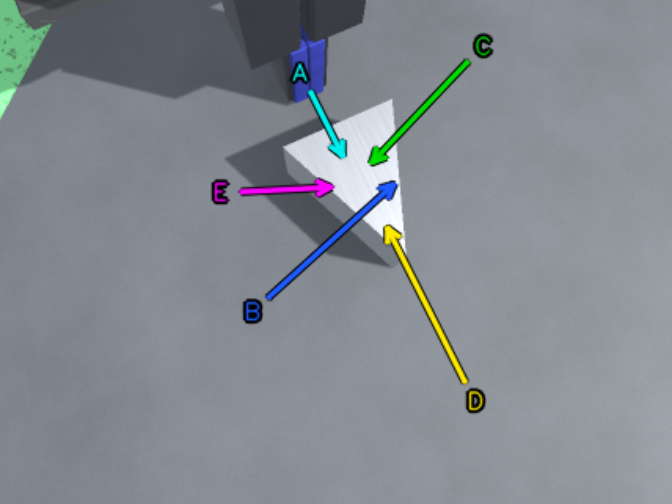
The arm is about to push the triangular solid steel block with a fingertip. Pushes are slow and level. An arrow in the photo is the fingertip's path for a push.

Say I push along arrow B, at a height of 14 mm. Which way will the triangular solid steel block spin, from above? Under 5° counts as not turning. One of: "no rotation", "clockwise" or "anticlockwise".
anticlockwise
